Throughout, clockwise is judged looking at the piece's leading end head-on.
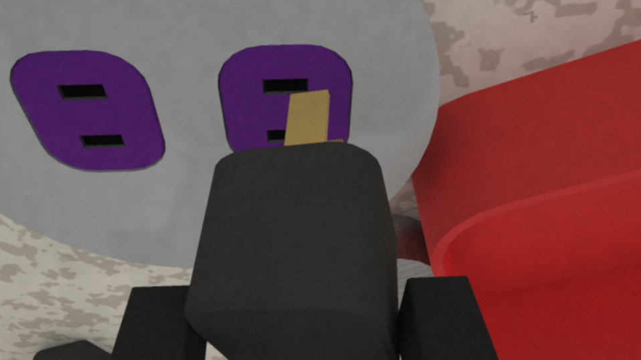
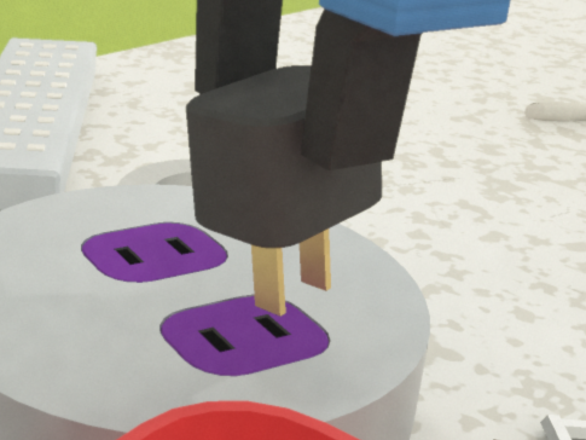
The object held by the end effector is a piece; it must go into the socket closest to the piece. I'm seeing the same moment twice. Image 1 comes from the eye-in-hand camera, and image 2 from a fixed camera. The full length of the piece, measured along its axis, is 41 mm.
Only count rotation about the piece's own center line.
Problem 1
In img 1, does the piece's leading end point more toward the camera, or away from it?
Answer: away

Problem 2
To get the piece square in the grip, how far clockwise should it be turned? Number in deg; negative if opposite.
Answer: -14
